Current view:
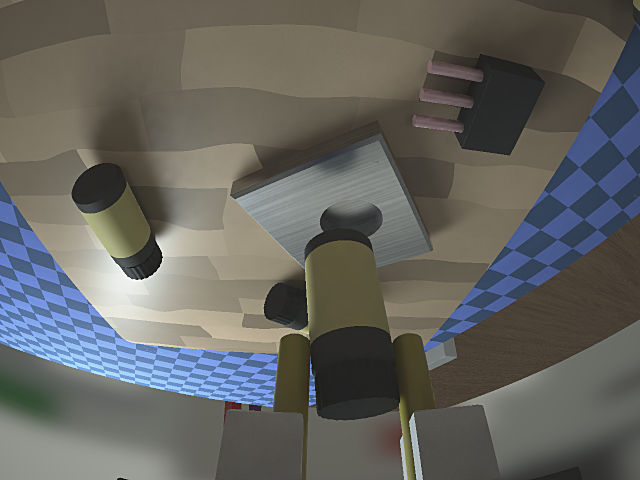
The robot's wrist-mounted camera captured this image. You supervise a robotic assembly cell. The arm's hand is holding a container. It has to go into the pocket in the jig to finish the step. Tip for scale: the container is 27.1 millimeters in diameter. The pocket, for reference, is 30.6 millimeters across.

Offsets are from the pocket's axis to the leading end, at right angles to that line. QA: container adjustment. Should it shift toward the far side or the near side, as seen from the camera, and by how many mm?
Far side, 17 mm
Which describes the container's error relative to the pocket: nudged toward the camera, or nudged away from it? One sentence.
It's nudged toward the camera.
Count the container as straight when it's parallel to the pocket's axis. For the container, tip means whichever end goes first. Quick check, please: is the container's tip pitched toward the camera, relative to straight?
No
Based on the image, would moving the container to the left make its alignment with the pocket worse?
Yes
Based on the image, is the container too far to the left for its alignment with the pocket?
Yes
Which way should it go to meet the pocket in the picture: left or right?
Right
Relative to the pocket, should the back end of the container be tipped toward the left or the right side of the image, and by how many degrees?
Toward the left side, 4 degrees
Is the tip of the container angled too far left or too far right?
Too far left
